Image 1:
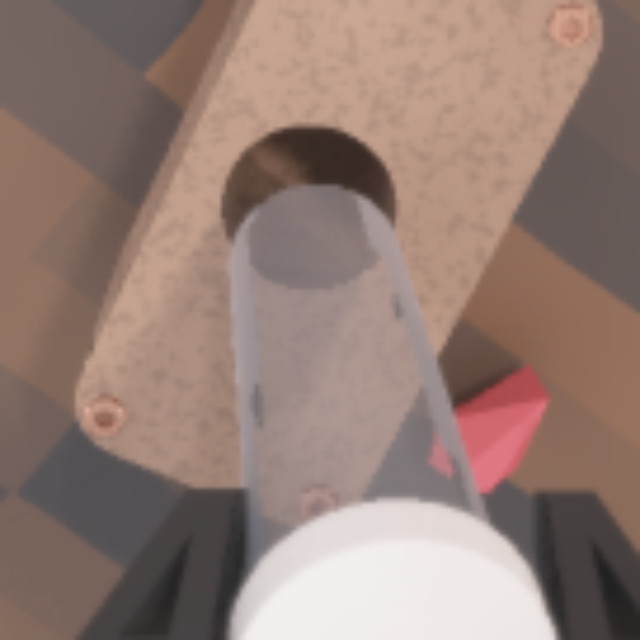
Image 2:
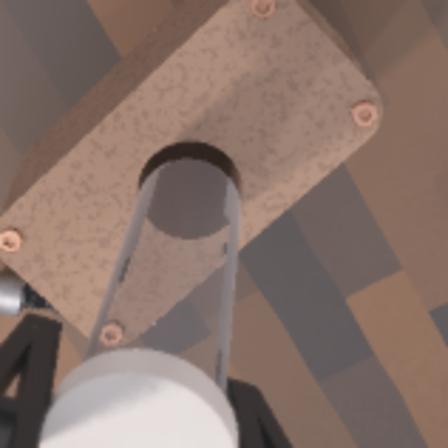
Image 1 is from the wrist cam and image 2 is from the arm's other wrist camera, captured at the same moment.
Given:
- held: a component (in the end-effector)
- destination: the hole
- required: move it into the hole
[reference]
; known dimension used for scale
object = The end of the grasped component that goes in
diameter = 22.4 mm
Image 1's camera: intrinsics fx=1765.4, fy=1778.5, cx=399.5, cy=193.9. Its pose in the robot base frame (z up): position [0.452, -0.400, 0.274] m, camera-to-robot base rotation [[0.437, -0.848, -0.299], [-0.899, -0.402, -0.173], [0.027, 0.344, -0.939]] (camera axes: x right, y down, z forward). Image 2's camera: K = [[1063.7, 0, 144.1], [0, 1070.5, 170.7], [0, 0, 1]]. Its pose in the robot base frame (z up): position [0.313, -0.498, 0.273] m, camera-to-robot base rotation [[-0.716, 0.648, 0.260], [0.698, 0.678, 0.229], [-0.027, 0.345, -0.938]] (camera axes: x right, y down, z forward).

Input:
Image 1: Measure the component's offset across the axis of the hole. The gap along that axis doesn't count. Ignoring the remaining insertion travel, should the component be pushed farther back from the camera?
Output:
No.

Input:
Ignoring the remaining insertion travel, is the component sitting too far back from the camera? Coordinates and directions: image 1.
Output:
Yes.

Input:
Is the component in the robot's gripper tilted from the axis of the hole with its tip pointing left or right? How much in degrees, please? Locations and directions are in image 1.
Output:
5° left

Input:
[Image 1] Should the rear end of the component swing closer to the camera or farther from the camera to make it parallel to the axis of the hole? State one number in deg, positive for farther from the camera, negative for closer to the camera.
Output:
1

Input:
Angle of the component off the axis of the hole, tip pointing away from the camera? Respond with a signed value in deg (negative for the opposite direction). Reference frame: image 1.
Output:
1
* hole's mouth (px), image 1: (309, 209)
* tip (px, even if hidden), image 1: (315, 263)
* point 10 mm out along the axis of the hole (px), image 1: (307, 235)
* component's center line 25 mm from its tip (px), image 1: (330, 341)
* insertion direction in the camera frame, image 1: [-0.03, -0.34, 0.94]
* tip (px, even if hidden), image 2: (189, 206)
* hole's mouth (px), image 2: (189, 191)
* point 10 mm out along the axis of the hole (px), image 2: (190, 207)
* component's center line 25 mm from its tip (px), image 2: (179, 253)
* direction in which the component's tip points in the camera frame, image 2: [0.12, -0.33, 0.94]
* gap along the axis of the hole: 14.8 mm
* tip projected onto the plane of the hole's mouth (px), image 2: (188, 182)
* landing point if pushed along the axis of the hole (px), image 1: (317, 222)

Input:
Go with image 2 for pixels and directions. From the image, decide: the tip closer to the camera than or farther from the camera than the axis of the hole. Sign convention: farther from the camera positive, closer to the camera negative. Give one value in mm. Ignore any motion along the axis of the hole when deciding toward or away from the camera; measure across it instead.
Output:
-2.2

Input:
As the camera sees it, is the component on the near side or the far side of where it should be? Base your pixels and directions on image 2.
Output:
the near side
